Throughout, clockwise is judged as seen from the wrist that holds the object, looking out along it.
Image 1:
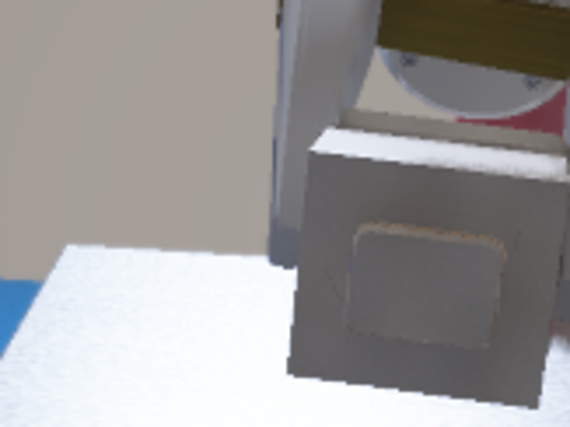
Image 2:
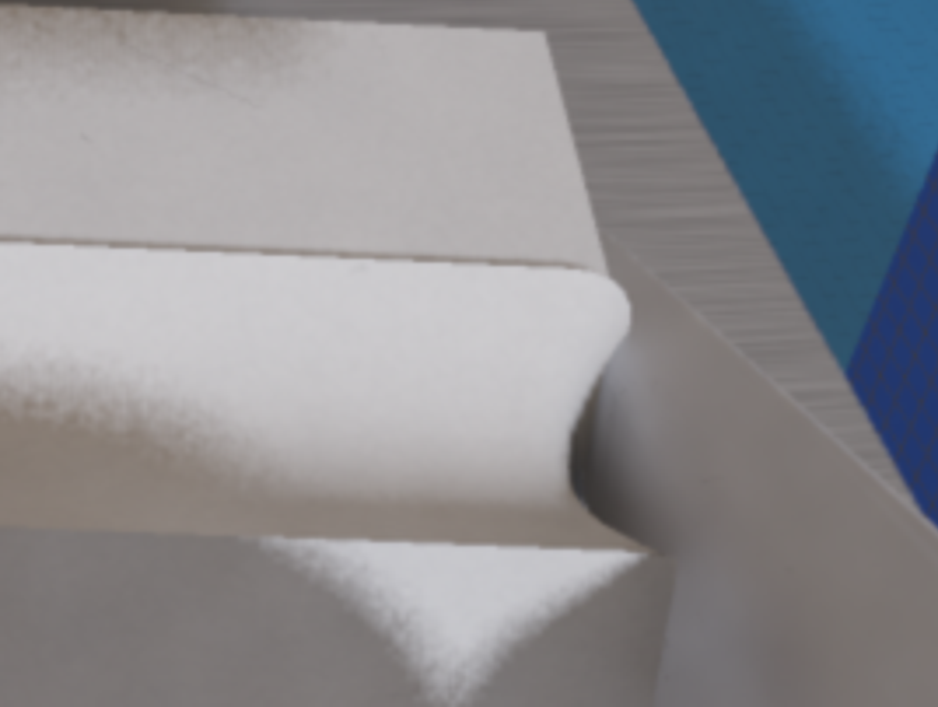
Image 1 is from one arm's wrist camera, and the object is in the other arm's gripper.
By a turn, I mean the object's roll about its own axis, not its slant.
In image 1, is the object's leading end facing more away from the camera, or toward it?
toward

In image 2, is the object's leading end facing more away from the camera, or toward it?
away

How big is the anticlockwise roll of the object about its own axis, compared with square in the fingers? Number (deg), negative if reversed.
-3
